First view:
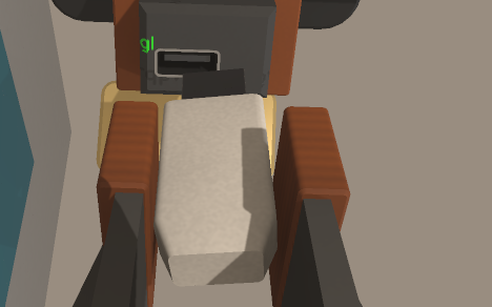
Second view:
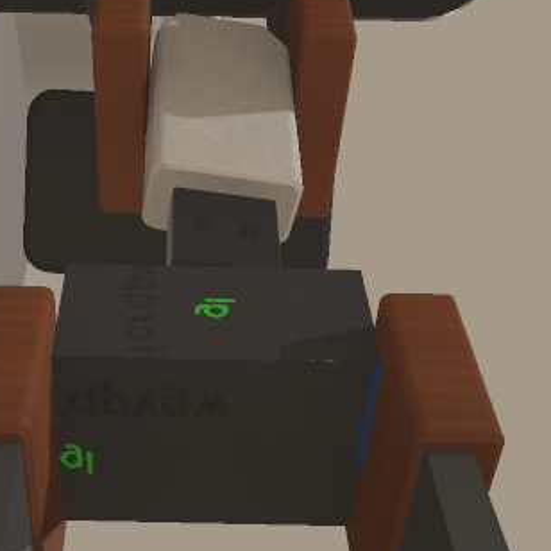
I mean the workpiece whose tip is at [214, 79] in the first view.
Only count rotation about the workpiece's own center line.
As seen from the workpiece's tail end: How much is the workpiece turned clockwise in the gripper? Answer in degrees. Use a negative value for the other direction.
-8
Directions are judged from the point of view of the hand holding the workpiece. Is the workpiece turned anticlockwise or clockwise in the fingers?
anticlockwise
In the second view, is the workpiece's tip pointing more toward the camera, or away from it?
toward
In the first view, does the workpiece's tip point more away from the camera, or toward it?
away
